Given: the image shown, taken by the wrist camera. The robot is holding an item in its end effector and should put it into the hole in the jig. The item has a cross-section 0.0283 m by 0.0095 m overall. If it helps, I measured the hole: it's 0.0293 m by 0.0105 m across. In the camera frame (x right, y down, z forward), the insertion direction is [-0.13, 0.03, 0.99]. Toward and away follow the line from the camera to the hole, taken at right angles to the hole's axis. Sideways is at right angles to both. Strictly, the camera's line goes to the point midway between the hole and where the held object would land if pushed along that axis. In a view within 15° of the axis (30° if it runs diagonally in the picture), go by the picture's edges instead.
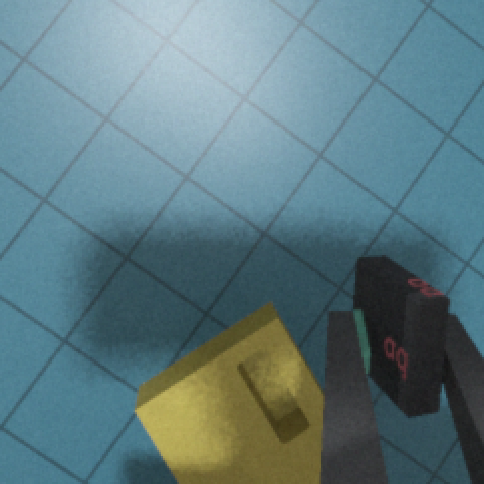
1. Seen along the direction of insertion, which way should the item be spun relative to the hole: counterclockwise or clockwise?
It should be spun counterclockwise.

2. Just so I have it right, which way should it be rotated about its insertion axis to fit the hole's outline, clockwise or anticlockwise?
Anticlockwise

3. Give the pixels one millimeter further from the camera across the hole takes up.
3.2

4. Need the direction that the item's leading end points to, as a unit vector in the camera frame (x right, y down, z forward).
[-0.35, -0.10, 0.93]

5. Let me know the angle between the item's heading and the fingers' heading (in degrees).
24

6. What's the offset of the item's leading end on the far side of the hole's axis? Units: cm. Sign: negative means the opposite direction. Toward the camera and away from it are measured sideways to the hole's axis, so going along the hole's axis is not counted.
-2.12

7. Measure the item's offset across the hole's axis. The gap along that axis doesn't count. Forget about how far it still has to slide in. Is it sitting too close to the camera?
Yes

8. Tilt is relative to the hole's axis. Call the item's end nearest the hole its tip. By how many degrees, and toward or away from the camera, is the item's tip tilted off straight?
13 degrees, toward the camera.

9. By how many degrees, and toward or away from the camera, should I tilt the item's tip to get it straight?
13 degrees, away from the camera.

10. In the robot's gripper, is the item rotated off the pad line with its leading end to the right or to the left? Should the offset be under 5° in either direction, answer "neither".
Left

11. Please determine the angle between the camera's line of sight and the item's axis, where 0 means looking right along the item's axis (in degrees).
37

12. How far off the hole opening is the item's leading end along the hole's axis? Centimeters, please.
2.72 cm

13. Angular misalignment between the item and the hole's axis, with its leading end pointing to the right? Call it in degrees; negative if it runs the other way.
-8

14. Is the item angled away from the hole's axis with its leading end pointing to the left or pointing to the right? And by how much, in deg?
8° left

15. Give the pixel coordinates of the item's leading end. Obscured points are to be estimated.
(366, 305)

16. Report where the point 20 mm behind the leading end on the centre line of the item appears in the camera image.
(405, 338)

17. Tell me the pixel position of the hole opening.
(273, 396)

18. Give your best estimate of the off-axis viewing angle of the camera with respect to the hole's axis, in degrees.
25
